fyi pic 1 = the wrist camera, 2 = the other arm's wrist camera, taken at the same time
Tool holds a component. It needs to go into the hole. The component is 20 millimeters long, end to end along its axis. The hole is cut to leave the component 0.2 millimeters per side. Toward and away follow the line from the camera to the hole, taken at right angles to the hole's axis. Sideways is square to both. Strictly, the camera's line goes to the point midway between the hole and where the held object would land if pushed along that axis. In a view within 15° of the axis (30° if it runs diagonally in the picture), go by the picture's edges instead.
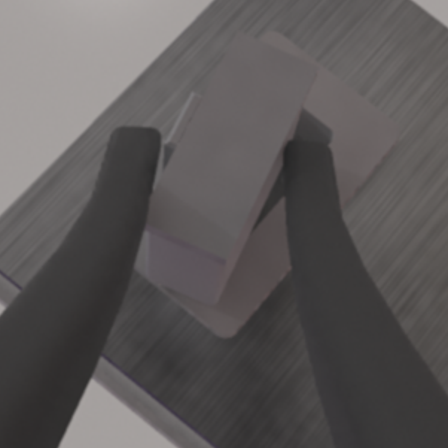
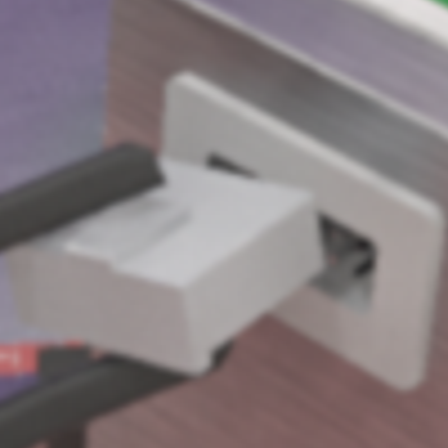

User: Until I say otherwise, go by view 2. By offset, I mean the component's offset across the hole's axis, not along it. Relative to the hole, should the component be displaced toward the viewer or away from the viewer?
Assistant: Toward the viewer
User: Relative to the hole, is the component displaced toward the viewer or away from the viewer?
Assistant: Away from the viewer
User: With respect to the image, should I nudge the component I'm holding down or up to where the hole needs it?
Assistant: down
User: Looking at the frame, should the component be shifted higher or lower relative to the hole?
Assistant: Lower
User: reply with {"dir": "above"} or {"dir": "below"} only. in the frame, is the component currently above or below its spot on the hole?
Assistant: {"dir": "above"}
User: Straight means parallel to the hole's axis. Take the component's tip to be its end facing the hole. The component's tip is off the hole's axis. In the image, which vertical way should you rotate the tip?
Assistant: Down
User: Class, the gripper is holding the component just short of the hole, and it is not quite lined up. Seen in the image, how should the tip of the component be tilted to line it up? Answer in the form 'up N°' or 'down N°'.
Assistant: down 2°
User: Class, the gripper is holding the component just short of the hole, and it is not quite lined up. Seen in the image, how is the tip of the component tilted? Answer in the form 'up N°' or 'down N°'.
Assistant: up 2°
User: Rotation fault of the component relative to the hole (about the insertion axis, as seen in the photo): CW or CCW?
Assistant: CCW
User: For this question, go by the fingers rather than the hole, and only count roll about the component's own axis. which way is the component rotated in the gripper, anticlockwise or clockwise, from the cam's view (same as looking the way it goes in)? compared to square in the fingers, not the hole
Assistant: clockwise
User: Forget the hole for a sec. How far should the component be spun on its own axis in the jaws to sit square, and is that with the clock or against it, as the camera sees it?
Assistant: 21 degrees against the clock
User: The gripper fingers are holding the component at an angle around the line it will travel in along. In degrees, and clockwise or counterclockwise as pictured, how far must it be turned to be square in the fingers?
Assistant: 21 degrees, counterclockwise
